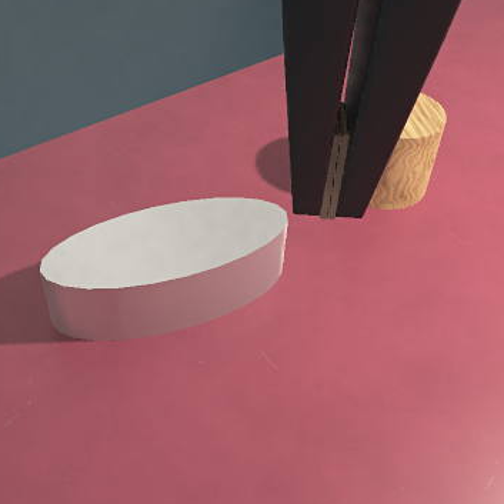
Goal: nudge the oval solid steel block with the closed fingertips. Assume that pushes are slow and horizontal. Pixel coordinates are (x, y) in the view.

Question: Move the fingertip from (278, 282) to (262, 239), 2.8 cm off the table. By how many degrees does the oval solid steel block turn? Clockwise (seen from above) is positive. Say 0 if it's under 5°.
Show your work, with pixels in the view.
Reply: In the view, it goes mostly up.
The center of mass is at (170, 266). Projected to the push's height, it's at (170, 259).
The push's line passes right of the center of mass.
Pushing up, right of the center of mass, turns it counterclockwise.
Answer: -22
